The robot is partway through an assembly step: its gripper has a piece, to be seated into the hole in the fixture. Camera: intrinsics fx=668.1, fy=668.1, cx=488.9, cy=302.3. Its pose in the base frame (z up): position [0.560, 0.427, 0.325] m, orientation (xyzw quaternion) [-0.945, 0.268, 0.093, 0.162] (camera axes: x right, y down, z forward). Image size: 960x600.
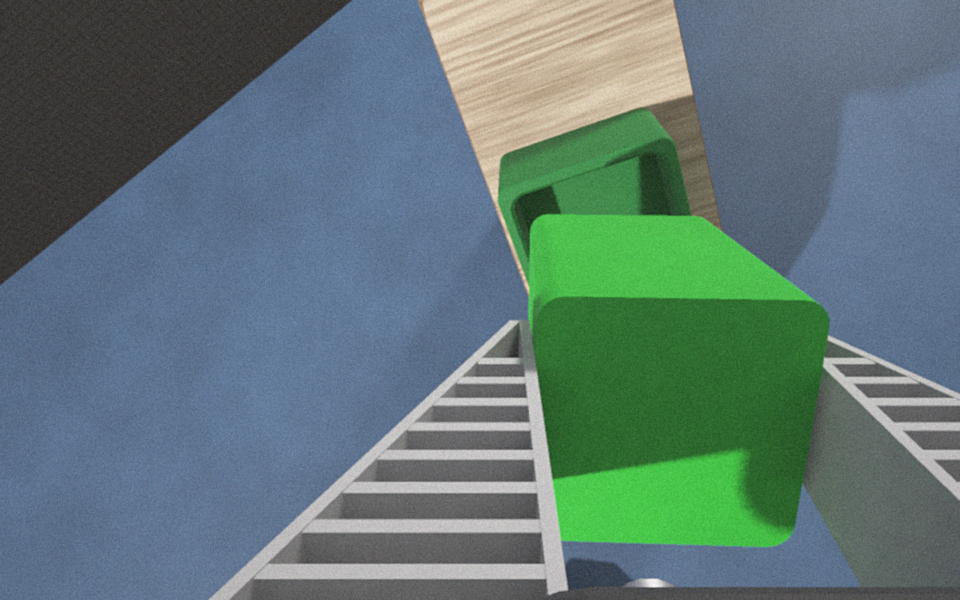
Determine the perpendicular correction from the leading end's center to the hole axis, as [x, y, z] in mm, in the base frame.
[1.4, -0.4, 0.0]
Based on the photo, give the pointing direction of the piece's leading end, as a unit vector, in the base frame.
[0.12, 0.57, -0.81]
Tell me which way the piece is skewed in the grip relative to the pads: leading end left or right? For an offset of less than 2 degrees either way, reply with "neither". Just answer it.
Right
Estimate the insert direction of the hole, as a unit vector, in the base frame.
[0.21, 0.68, -0.70]
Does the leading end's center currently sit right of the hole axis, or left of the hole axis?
Left
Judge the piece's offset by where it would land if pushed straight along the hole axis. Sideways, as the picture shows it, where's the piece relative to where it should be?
Too far left
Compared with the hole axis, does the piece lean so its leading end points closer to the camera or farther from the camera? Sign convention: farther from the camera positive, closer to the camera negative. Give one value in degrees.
10
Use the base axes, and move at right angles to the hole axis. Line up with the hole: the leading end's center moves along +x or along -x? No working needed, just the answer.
+x
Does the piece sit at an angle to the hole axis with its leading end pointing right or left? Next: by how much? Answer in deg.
3 degrees left
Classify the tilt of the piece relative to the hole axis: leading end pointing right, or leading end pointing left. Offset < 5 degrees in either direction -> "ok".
ok
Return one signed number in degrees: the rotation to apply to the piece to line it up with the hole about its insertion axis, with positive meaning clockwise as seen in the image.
-20
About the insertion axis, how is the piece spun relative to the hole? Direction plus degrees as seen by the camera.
CW 20°
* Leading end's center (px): [615, 301]
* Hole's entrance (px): [605, 244]
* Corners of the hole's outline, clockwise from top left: [510, 200], [662, 150], [695, 285], [555, 325]
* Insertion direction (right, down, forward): [0.03, -0.48, 0.88]
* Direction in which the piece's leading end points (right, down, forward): [0.04, -0.31, 0.95]
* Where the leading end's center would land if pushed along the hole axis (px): [600, 245]
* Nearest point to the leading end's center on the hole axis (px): [621, 299]
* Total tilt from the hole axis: 10 degrees
